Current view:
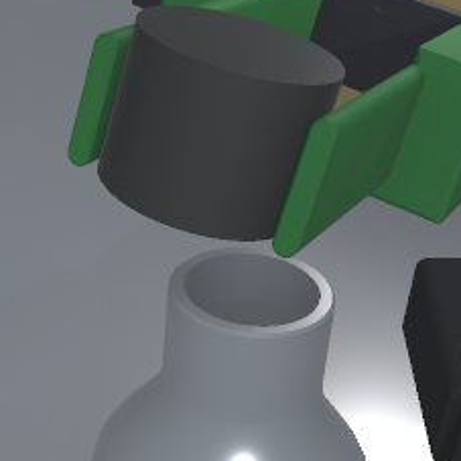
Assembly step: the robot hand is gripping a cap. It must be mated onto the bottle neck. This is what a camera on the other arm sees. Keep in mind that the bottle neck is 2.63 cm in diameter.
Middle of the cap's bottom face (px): [195, 193]
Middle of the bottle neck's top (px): [251, 288]
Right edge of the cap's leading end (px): [294, 220]
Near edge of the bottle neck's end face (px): [249, 332]
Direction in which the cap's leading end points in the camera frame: [-0.23, 0.88, 0.43]
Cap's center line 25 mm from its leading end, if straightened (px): [208, 44]
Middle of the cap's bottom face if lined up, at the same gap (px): [260, 217]
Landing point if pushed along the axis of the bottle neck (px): [189, 262]
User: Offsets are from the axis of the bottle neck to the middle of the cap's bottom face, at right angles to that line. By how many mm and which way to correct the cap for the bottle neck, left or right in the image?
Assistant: 10.2 mm right
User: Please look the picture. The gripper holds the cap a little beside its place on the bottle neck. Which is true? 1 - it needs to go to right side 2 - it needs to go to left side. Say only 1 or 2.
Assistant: 1
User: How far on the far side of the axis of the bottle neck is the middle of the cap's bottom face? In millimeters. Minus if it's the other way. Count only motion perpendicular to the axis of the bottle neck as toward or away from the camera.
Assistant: 5.9
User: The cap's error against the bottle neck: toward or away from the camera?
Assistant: Away
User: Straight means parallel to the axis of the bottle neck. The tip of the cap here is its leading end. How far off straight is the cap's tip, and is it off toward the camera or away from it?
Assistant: 6°, toward the camera
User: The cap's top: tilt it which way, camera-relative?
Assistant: Toward the camera.
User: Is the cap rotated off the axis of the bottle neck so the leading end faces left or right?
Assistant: Left
